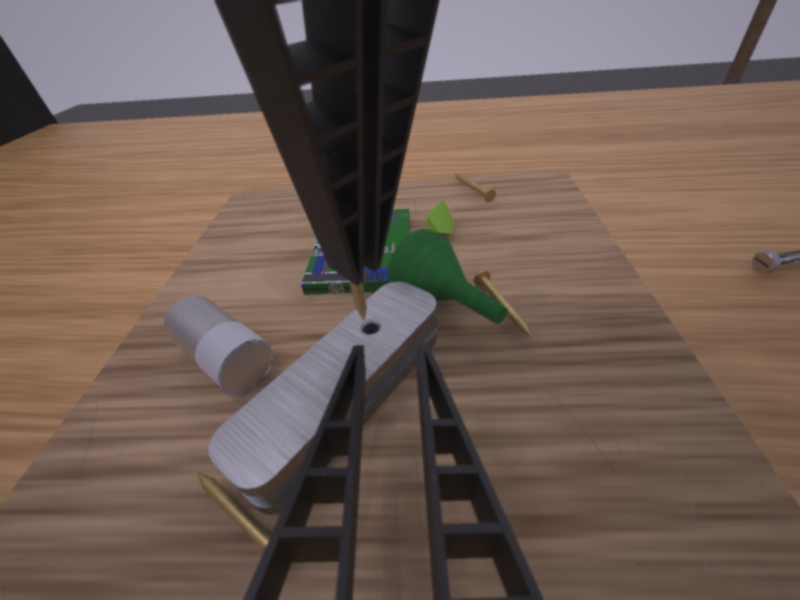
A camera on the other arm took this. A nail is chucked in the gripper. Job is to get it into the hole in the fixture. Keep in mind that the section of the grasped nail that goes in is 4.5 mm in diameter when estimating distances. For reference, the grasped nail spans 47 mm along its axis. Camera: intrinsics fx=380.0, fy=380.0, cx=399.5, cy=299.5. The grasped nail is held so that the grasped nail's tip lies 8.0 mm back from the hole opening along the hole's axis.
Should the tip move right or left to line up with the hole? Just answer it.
right
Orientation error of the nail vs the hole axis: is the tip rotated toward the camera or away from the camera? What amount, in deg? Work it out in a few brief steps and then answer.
Tip at (364, 320)
10 mm back along its center line: (359, 300)
If it were straight, that would be at (360, 302)
The difference has a component of 2.0 px away from the camera
At about 1.71 px/mm, that's 2.0 / 1.71 = 1.2 mm
Its tail end leans asin(1.2 / 10) = 7° that way, so its tip points toward the camera
So: toward, 7°
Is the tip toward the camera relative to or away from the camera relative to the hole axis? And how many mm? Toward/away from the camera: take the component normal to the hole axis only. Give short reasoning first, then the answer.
Tip at (364, 320), hole at (370, 326)
Gap along the axis ≈ 8.0 mm
Pushed straight in, it lands at (367, 333)
Its miss has a component of 6.1 px toward the camera
Scale that way ≈ 1.7 px/mm
Offset = 6.1 / 1.7 = 3.6 mm
So: toward, 3.6 mm
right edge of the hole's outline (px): (378, 325)
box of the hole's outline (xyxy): [362, 321, 378, 333]
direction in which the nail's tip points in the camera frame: [0.12, 0.80, 0.58]
